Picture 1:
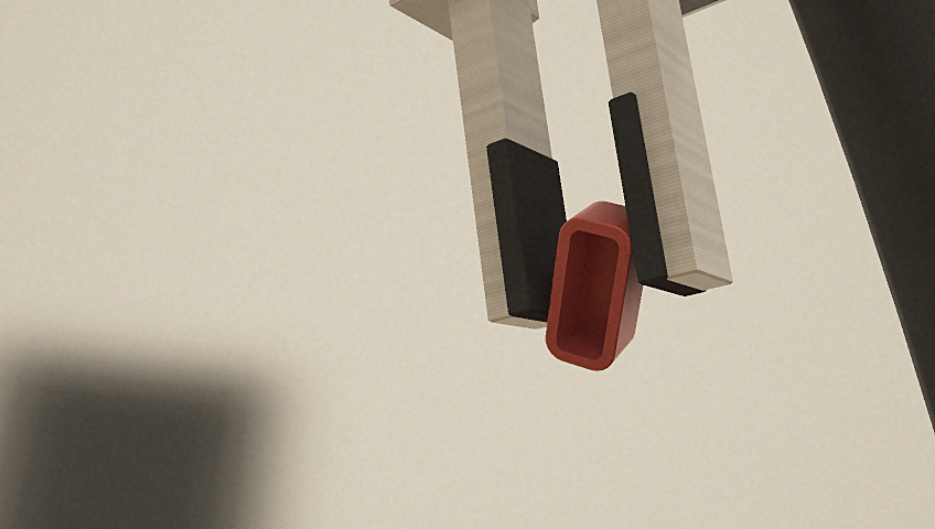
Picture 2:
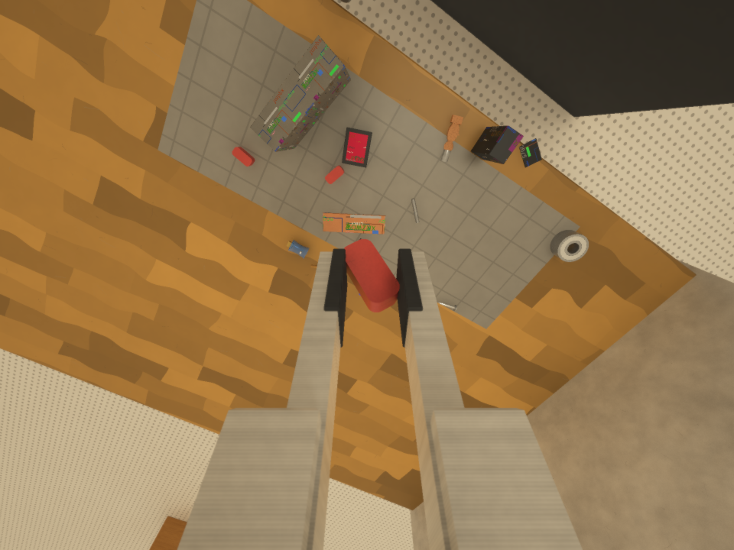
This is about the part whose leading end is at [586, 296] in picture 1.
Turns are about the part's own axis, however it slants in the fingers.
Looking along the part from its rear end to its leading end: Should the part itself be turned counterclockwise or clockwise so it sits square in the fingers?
clockwise
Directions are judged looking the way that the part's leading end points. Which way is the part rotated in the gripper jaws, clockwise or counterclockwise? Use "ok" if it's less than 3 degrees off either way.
counterclockwise
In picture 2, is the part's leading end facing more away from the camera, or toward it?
away
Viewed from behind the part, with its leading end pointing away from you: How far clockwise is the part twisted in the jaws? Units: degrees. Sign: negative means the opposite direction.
-29
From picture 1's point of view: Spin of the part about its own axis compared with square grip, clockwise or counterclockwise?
clockwise
